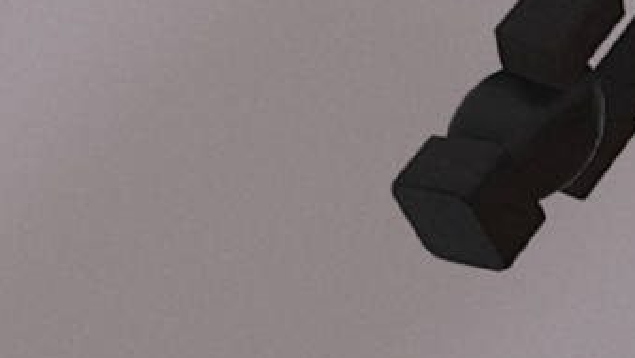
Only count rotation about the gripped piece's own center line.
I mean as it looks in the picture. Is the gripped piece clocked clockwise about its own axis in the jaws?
No
